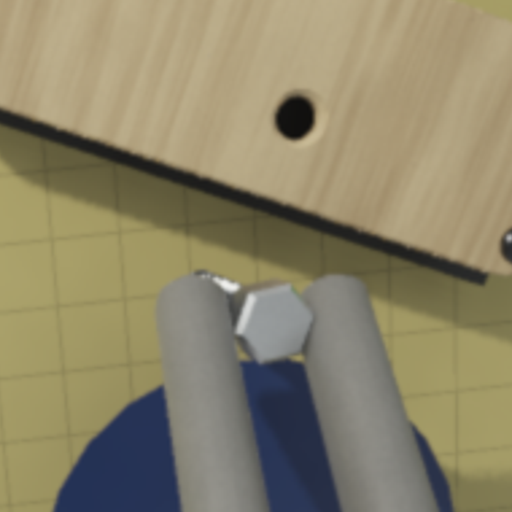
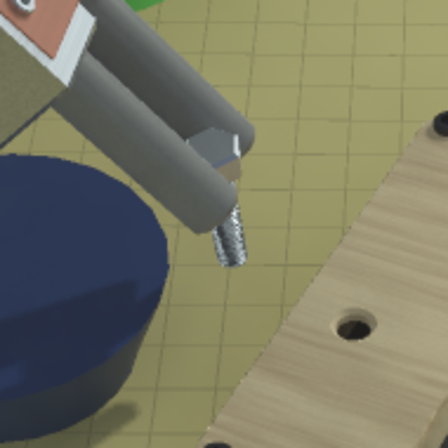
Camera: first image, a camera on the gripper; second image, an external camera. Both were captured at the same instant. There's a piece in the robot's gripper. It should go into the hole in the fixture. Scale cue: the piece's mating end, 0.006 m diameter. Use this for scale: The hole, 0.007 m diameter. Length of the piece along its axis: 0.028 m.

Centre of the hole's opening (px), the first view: [299, 118]
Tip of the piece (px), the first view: [199, 288]
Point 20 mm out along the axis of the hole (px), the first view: [357, 117]
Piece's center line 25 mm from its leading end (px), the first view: [267, 320]
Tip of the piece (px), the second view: [232, 257]
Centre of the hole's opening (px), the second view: [353, 324]
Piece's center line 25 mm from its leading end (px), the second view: [214, 159]
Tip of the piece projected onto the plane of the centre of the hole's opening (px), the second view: [232, 261]
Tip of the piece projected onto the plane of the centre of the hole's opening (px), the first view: [198, 287]
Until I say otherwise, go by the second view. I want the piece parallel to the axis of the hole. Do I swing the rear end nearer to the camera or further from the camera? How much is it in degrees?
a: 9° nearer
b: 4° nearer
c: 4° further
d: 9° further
c
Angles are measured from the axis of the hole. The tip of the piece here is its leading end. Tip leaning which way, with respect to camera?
Away from the camera.
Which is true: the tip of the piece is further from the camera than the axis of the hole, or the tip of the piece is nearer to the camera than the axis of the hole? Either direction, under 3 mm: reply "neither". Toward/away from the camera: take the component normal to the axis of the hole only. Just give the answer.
Further
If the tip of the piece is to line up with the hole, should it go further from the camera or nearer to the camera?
Nearer
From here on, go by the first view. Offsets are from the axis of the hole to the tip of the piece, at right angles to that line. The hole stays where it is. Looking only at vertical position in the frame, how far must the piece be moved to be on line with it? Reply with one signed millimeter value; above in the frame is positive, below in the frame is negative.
+28.4 mm
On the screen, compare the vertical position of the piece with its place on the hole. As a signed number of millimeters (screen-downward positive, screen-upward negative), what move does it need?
-28.4 mm
